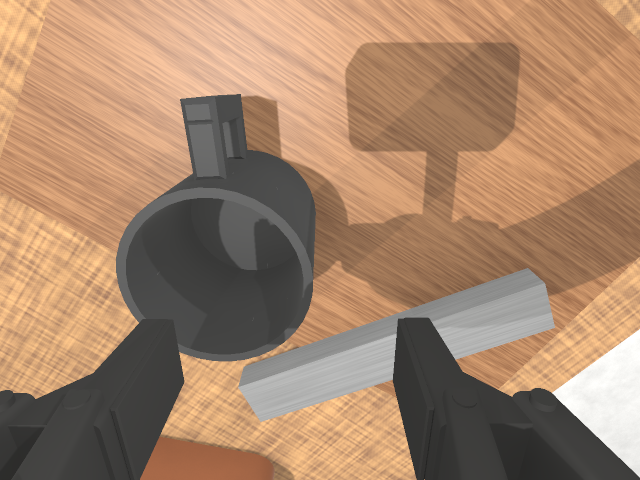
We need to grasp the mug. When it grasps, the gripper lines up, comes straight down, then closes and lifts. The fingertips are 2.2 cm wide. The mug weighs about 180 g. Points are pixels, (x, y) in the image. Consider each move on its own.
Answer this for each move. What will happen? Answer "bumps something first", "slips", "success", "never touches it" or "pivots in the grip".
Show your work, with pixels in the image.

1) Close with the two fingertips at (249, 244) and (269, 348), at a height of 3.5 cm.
Way in: clear.
The fingers overlap it by 4.3 cm from their tips.
Width at the pads: 0.7 cm
Once gripped, the pads press on it about 10° from head-on.
Weight: about 180 g
Center of mass: (238, 225), 4.0 cm horizontally from the middle of where it's gripped
The pads can hold that.
Answer: success

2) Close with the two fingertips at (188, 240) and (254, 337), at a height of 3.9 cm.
Way in: a finger hits the mug at (129, 289).
Answer: bumps something first

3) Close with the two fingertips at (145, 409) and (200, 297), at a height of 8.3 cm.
Way in: clear.
Between the pads: nothing. They close 0.4 cm short of it.
Answer: never touches it

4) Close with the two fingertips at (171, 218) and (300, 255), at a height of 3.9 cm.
Way in: a finger hits the mug at (132, 240).
Answer: bumps something first

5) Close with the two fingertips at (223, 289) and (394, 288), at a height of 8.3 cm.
Way in: clear.
Between the pads: nothing. They close 0.4 cm short of it.
Answer: never touches it
